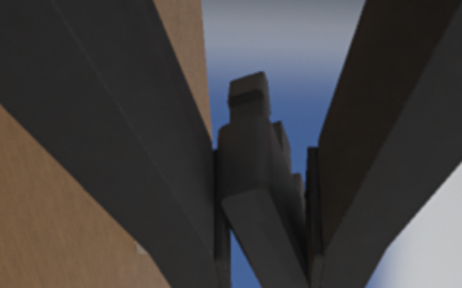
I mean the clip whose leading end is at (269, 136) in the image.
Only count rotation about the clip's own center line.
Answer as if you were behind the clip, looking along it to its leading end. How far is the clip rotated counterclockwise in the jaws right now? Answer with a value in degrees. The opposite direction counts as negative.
+17
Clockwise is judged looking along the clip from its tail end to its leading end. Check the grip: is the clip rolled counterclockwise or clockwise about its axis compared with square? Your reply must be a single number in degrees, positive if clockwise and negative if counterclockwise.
-17
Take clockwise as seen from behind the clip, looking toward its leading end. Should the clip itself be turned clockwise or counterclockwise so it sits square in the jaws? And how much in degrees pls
17° clockwise
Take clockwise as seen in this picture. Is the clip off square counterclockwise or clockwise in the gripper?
counterclockwise
